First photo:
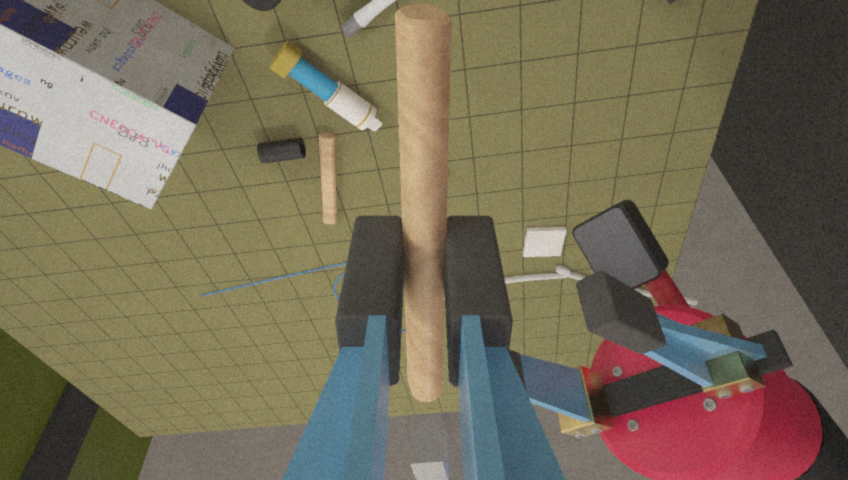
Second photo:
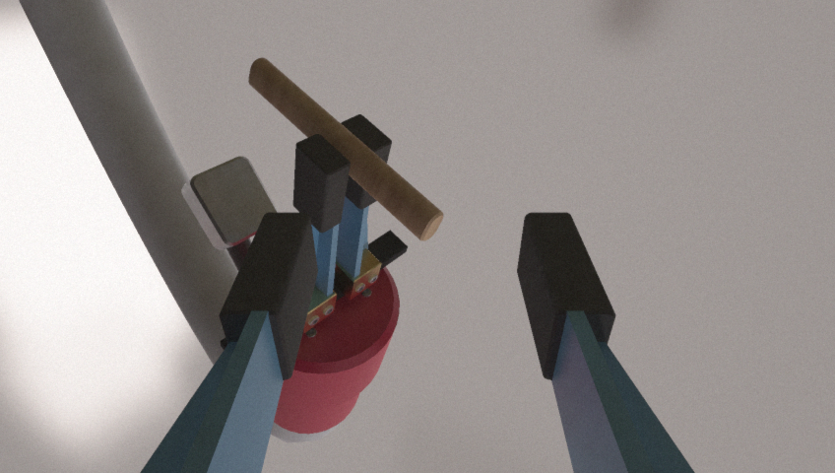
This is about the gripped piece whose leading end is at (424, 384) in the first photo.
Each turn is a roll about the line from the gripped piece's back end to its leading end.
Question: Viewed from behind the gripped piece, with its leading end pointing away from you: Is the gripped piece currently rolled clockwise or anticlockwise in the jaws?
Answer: anticlockwise

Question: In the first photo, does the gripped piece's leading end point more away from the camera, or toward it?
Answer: away

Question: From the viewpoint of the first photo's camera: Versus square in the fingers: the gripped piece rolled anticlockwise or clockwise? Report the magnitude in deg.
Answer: 14 degrees anticlockwise

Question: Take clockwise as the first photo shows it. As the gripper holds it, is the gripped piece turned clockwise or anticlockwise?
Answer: anticlockwise

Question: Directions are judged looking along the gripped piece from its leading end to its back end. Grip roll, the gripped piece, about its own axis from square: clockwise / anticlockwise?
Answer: clockwise
